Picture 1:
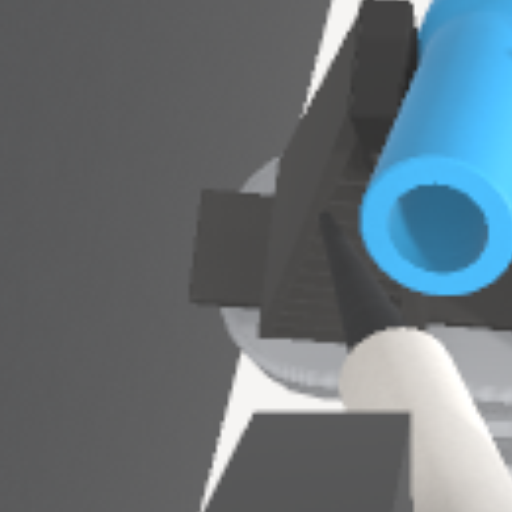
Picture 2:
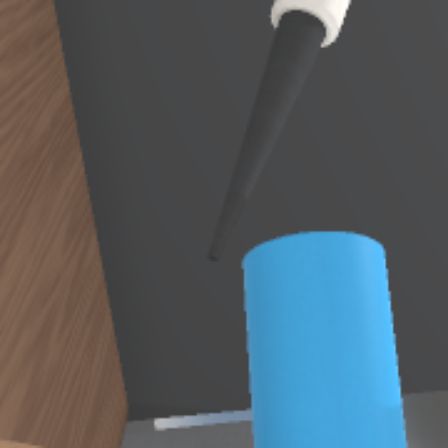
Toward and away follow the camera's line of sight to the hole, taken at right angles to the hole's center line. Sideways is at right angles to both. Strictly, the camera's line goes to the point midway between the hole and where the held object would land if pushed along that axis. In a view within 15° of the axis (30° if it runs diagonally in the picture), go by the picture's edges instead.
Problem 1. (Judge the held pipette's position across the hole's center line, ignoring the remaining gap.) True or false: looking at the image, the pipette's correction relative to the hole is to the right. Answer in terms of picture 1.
True

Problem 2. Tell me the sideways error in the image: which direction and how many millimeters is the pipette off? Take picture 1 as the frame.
Left, 12.4 mm

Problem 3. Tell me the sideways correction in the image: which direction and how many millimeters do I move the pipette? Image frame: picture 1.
Right, 12.4 mm

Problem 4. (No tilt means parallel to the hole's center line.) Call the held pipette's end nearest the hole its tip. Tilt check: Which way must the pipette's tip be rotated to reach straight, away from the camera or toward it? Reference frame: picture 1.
The tip must be rotated 16° toward the camera.

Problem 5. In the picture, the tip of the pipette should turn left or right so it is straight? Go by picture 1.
right

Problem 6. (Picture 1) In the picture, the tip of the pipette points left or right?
left
